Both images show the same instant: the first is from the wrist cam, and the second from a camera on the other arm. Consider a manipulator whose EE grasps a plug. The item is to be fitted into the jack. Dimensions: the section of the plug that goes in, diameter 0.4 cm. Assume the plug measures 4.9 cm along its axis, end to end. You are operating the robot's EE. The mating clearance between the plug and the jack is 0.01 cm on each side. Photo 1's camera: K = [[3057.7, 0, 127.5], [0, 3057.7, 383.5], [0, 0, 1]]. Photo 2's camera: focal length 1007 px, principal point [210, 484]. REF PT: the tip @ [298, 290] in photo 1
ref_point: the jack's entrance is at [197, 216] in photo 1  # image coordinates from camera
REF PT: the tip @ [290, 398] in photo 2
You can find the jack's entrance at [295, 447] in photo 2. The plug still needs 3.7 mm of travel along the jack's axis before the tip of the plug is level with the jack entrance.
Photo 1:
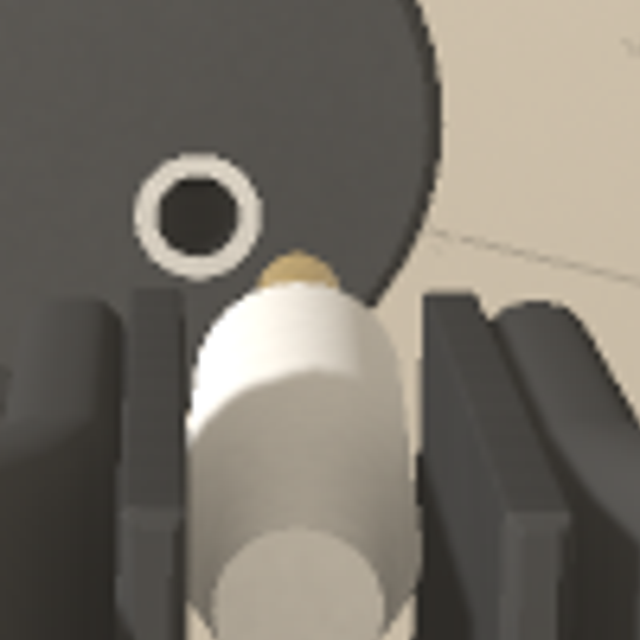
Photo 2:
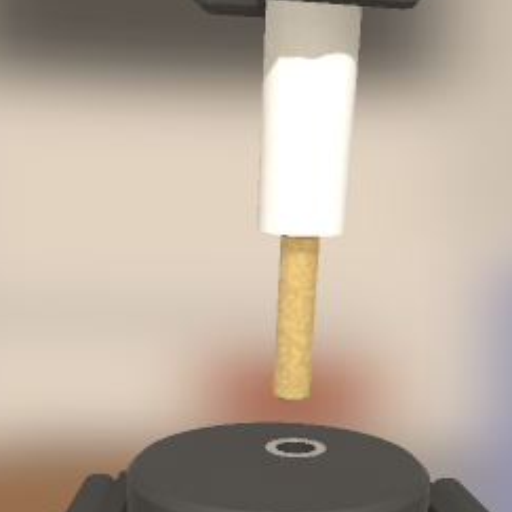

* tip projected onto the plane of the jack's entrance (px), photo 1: [295, 274]
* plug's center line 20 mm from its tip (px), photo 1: [298, 394]
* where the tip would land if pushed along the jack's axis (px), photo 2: [289, 431]
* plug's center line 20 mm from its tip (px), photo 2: [301, 210]
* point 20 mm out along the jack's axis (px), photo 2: [301, 253]
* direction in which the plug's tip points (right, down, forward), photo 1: [0.05, -0.26, 0.97]
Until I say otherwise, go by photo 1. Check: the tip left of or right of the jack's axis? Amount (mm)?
right, 5.0 mm
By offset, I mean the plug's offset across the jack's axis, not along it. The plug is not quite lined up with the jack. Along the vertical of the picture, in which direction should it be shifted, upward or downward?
Upward
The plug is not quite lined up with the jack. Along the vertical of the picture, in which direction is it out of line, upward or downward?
Downward
